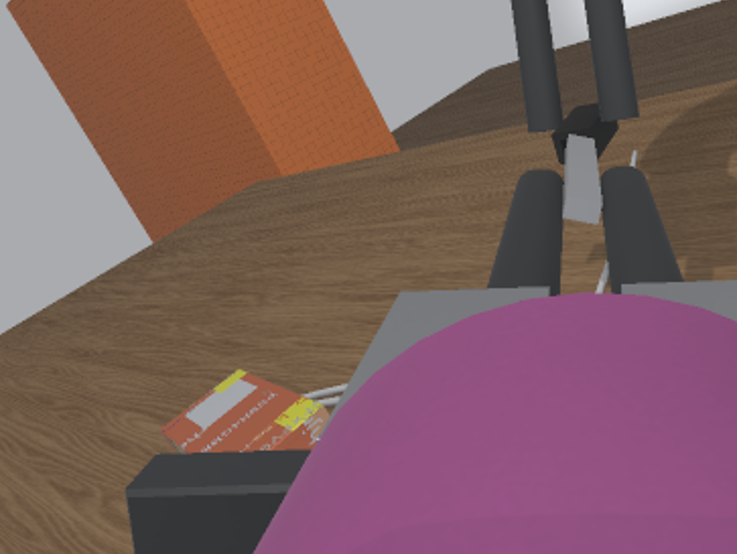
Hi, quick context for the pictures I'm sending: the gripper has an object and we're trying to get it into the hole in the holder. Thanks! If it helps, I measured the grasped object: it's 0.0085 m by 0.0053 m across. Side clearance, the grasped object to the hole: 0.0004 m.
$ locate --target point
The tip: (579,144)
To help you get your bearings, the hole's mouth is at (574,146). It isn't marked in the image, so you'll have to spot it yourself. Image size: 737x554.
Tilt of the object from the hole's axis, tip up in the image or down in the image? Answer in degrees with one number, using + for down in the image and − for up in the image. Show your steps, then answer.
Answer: Tip at (579,144)
50 mm back along its center line: (581,188)
If it were straight, that would be at (523,219)
The difference has a component of 33.4 px up in the image
At about 3.38 px/mm, that's 33.4 / 3.38 = 9.9 mm
Its rear end leans asin(9.9 / 50) = 11° that way, so its tip points down in the image
Final answer: 11

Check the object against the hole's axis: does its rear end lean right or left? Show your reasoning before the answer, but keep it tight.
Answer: Tip at (579,144)
50 mm back along its center line: (581,188)
If it were straight, that would be at (523,219)
The difference has a component of 54.7 px right
At about 3.65 px/mm, that's 54.7 / 3.65 = 15.0 mm
Its rear end leans asin(15.0 / 50) = 17° that way, so its tip points left
Final answer: right

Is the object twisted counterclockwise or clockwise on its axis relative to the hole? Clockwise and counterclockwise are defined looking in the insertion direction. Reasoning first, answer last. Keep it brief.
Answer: Across its tip, its midline runs from (567,141) to (592,146)
Matched to the hole, that would run from (567,147) to (592,140)
So it's rolled about 26° clockwise
Final answer: clockwise

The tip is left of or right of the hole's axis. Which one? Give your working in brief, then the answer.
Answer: Tip at (579,144), hole at (574,146)
Gap along the axis ≈ 3.5 mm
Pushed straight in, it lands at (583,139)
Its miss has a component of 8.2 px right
Scale that way ≈ 2.86 px/mm
Offset = 8.2 / 2.86 = 2.9 mm
Final answer: right

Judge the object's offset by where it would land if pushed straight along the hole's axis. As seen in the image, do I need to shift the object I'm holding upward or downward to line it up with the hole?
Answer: downward

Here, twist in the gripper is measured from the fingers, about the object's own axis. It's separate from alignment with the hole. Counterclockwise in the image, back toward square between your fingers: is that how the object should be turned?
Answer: Yes

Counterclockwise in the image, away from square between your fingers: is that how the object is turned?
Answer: No

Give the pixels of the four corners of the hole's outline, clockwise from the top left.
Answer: (559,140), (585,136), (590,153), (564,156)

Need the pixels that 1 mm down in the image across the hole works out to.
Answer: 2.7

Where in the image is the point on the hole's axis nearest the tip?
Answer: (571,150)

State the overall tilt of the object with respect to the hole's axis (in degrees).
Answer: 21
